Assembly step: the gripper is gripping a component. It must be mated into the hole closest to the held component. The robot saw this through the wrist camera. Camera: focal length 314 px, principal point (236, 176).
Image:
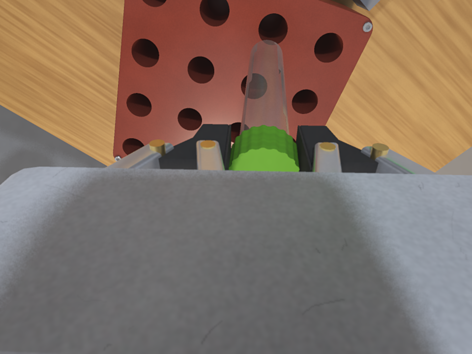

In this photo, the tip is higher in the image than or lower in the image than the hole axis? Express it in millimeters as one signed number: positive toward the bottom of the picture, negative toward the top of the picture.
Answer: +6.9
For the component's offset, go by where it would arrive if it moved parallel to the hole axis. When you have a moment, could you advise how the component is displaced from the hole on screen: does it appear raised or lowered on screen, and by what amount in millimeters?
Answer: Lowered, 6.9 mm
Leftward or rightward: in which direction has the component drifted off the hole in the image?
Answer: Leftward
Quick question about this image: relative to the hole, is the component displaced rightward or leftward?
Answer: It's displaced leftward.
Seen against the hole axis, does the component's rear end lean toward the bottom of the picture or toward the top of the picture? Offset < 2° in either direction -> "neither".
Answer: Down
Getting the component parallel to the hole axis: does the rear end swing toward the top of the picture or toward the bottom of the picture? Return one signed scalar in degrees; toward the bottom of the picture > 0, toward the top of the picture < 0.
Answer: -6
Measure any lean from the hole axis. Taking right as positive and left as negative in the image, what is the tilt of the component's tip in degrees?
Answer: 2°
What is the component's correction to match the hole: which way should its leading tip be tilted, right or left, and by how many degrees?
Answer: Left, 2 degrees
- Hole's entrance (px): (273, 29)
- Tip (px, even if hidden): (266, 56)
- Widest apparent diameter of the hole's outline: 32 px
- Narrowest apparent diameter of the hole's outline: 29 px
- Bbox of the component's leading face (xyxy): [251, 41, 281, 70]
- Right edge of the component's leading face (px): (280, 56)
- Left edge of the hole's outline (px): (258, 29)
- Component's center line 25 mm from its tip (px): (265, 73)
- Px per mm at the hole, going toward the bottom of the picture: 1.6
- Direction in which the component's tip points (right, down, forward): [0.08, -0.66, 0.75]
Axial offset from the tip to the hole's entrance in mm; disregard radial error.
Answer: Can't tell exactly when looking along the axis: about 36 to 61 mm. A side view would settle it.
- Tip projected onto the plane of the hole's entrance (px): (263, 40)
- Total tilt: 7°
